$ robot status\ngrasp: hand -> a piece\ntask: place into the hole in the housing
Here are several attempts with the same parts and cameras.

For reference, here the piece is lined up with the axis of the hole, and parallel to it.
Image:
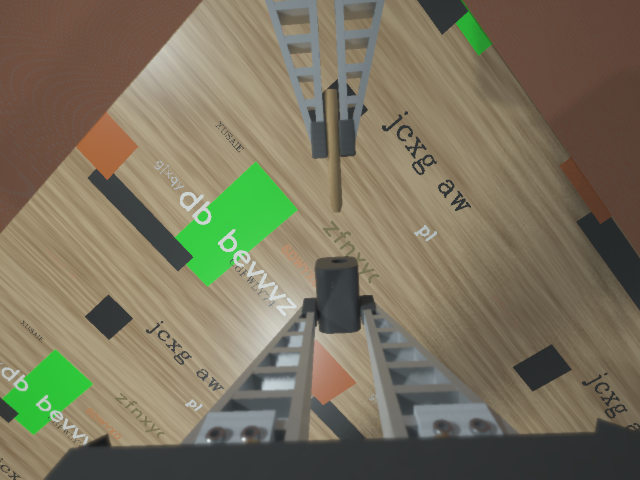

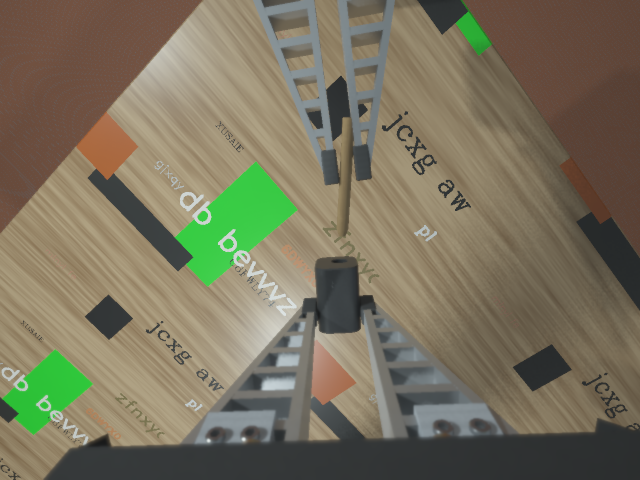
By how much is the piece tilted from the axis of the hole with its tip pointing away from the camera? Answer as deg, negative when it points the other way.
0
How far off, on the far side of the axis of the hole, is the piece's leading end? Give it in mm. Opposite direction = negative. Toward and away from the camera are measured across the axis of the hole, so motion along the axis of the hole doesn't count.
+2
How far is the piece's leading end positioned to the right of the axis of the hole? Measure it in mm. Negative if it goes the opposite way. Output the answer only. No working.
+2
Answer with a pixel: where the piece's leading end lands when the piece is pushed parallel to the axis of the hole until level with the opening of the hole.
[343, 259]

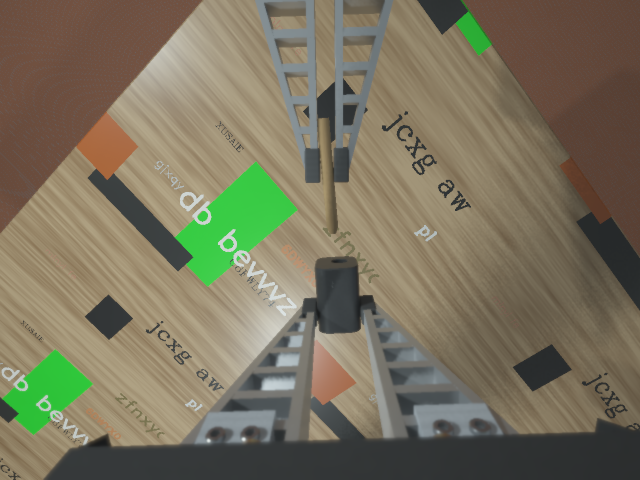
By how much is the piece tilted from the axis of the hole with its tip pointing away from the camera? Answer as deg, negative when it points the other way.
+7
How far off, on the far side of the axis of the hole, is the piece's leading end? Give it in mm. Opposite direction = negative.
+7
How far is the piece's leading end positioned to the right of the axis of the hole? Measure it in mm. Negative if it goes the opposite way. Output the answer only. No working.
-2
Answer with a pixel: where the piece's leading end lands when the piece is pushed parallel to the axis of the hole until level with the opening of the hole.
[334, 257]

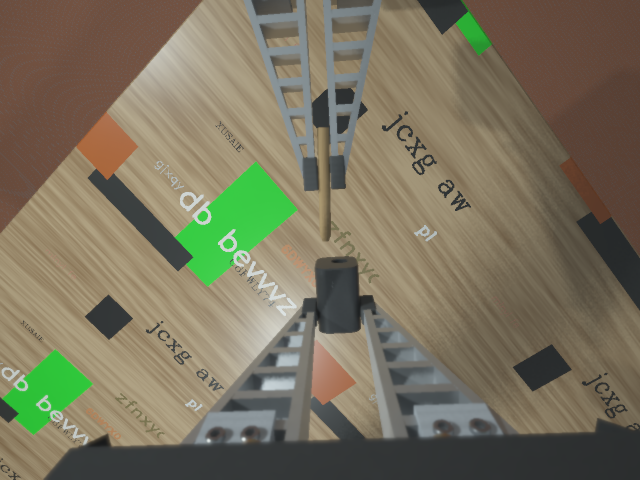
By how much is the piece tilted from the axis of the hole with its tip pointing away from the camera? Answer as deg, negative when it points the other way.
+1
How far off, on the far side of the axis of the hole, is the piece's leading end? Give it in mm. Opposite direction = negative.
+7
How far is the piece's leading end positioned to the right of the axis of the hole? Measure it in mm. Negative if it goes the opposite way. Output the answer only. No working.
-6
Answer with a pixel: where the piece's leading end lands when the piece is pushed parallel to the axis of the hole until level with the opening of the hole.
[326, 258]

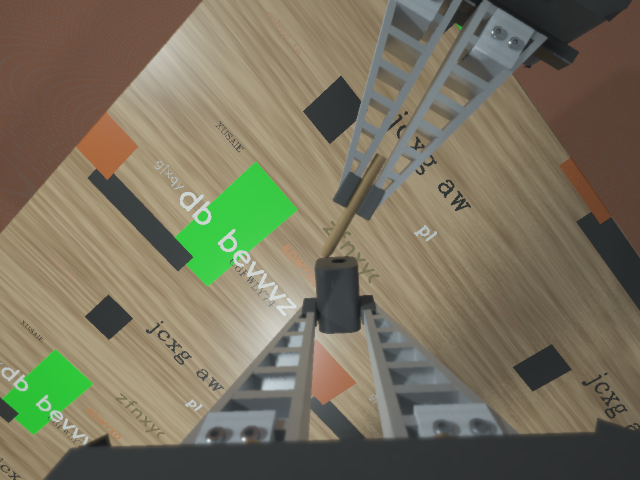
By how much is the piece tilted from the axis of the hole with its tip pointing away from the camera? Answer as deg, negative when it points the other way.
-2
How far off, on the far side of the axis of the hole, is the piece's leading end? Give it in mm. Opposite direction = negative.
0
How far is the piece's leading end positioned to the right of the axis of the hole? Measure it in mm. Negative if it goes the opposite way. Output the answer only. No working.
-7
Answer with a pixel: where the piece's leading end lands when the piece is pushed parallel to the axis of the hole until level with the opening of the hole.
[324, 261]

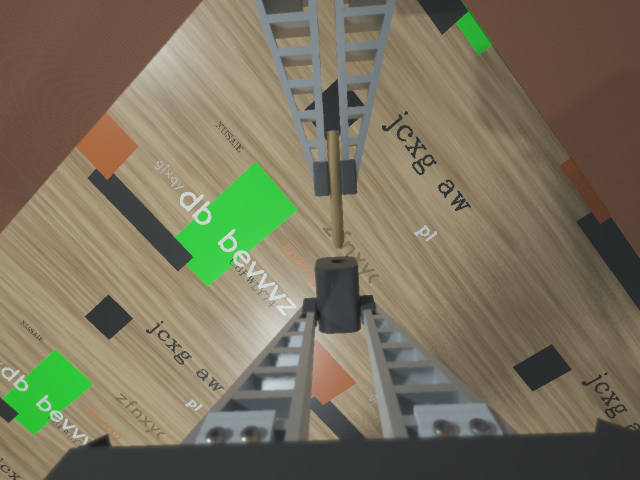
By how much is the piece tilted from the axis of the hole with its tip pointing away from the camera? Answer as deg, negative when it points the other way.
0
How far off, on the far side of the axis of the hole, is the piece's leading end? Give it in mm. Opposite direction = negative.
+1
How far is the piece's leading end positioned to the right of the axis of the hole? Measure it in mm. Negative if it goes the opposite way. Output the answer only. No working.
0
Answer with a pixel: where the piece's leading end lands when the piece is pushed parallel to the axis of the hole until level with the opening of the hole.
[339, 260]

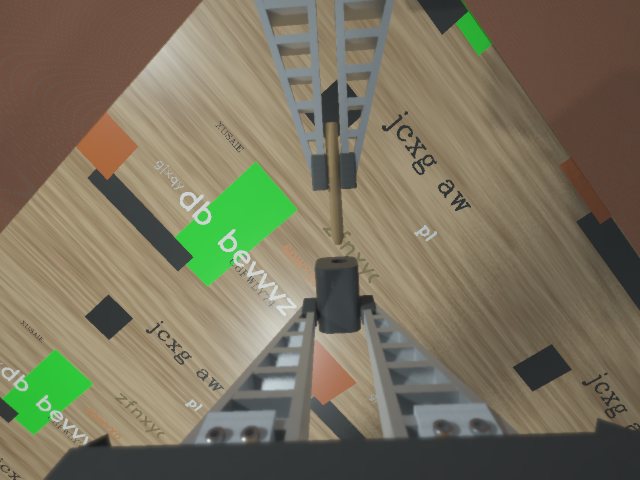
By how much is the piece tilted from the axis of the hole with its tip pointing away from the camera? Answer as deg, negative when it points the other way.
-1
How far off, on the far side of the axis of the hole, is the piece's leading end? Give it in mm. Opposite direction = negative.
-5
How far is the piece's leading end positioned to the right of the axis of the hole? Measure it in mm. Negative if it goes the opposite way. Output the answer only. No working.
0
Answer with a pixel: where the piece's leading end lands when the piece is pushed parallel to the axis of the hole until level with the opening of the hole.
[339, 263]

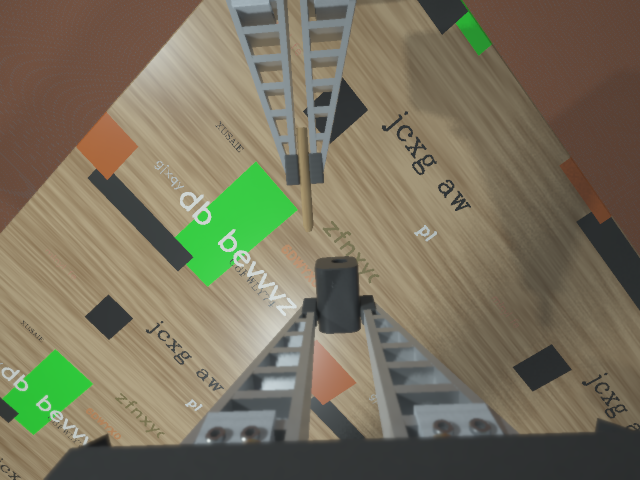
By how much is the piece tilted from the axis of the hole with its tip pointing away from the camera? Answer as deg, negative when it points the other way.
0
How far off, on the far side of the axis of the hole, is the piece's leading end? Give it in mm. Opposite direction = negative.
+23
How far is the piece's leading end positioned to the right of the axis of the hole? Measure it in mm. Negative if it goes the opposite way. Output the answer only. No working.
-14
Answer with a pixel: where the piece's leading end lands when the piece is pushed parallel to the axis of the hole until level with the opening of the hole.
[310, 252]
